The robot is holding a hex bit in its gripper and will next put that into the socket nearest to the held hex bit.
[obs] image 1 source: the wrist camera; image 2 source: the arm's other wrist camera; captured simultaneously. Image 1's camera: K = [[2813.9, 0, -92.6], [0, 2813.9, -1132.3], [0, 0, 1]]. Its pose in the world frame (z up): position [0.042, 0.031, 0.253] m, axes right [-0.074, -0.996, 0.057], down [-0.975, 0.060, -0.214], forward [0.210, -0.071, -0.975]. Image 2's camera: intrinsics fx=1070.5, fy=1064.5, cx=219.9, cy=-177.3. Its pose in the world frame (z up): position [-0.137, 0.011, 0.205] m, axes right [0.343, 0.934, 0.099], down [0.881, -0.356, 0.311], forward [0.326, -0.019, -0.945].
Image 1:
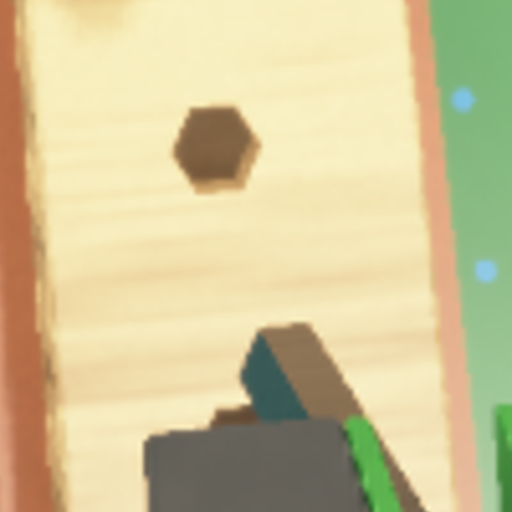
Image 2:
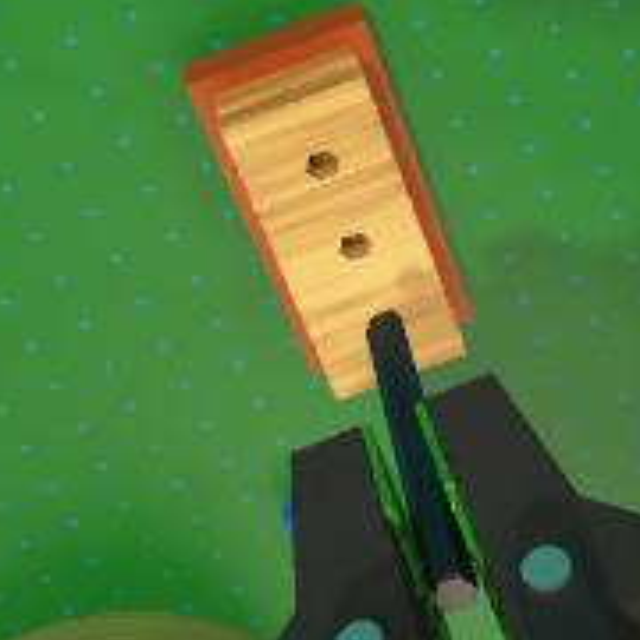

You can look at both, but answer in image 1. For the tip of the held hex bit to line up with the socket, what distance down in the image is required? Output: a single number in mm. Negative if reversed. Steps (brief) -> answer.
Leading end at (285, 368), socket at (216, 149)
Gap along the axis ≈ 24.9 mm
Pushed straight in, it lands at (214, 253)
Its miss has a component of 103.7 px down in the image
Scale that way ≈ 16.32 px/mm
Offset = 103.7 / 16.32 = 6.4 mm
Answer: -6.4
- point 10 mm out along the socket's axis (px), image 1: (242, 185)
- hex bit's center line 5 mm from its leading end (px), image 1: (306, 404)
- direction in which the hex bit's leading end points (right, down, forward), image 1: [-0.10, 0.13, 0.99]
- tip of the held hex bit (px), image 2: (383, 327)
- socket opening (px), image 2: (355, 246)
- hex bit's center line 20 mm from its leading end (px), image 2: (411, 432)
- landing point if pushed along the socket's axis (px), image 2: (348, 217)
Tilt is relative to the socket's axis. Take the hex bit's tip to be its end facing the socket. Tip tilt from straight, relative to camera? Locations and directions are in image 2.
5° away from the camera.
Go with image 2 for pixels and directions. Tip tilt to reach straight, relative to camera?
5° toward the camera.
